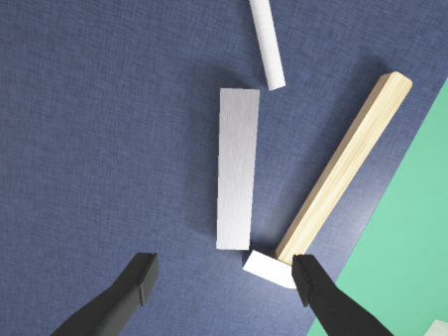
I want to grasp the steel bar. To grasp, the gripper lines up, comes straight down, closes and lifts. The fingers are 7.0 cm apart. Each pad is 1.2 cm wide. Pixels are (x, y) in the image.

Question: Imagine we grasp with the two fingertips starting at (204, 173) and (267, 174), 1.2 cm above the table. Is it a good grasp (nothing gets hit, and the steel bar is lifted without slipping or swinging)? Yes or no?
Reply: Yes
